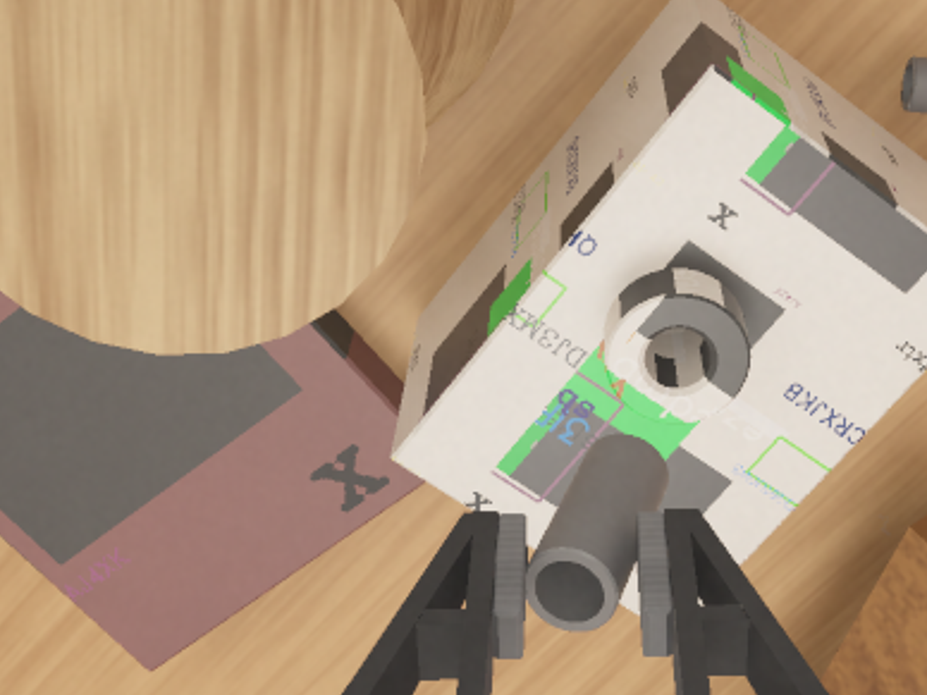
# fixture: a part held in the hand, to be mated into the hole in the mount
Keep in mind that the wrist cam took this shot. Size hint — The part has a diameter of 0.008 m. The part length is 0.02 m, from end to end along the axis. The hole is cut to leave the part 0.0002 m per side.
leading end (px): (625,472)
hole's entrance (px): (678,361)
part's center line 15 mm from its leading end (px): (583,561)
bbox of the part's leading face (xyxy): [583, 433, 668, 510]
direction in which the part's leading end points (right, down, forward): [0.24, -0.41, 0.88]
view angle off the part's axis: 32°
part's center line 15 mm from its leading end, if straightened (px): (631,565)
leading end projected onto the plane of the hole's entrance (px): (612,247)
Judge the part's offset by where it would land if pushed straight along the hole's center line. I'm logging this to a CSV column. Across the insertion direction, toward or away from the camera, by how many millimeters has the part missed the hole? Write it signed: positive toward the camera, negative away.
16.0
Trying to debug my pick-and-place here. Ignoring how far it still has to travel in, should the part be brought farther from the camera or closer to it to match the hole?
Farther
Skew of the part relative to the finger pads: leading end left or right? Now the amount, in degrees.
right, 15°
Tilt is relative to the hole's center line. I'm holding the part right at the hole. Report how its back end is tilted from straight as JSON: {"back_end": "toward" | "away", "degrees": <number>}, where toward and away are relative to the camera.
{"back_end": "toward", "degrees": 2}
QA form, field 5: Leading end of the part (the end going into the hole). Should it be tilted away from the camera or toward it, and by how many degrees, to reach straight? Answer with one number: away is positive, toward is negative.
-2°
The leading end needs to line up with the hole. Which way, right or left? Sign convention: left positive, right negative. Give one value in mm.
-6.6
